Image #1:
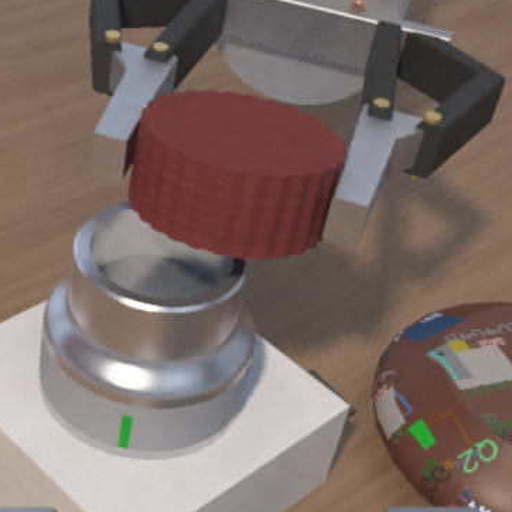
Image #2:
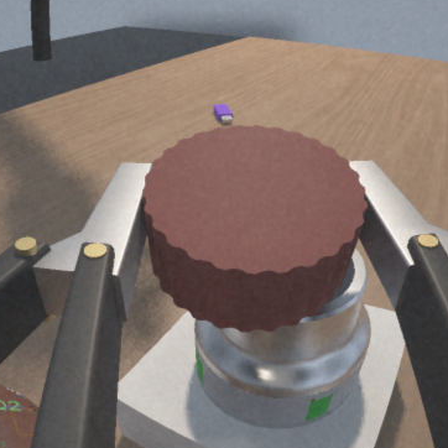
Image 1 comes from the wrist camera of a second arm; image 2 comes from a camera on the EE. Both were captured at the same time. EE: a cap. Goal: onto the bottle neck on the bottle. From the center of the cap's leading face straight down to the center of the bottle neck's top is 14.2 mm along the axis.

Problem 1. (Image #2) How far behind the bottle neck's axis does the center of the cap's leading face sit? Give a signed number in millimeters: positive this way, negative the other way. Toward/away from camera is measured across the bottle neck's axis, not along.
-11.2
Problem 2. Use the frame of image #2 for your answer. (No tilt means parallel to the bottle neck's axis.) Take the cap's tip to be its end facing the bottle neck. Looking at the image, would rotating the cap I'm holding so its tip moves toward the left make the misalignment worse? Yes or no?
Yes
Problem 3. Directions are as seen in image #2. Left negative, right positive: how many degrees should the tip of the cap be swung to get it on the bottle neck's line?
2°
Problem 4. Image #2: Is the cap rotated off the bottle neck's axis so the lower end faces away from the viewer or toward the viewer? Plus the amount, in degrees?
away, 10°
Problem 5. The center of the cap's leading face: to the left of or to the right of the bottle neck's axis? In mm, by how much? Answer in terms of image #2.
left, 13.4 mm
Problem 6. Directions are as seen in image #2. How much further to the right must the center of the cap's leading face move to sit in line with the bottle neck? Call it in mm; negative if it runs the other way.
13.4
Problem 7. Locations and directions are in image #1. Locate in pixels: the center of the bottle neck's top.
[161, 250]
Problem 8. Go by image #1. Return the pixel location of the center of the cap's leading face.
[226, 209]
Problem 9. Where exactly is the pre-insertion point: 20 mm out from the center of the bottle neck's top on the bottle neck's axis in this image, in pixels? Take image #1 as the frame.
[170, 195]
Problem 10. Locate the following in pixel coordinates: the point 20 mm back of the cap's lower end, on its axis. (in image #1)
[240, 145]
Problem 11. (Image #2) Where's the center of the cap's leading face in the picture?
[249, 248]
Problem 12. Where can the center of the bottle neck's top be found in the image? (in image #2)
[292, 263]
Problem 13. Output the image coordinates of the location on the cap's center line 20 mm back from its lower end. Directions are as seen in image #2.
[254, 197]
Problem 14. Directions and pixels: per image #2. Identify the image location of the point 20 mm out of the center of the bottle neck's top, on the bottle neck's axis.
[298, 213]
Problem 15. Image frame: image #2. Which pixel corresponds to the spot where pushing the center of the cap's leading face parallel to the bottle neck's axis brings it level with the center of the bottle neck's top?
[247, 283]
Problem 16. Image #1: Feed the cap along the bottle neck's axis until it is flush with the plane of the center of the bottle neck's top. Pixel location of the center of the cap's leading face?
[219, 247]
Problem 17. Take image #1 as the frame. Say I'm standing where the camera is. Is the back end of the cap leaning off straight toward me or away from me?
Away
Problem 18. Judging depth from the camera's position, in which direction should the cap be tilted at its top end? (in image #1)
Toward the camera's position
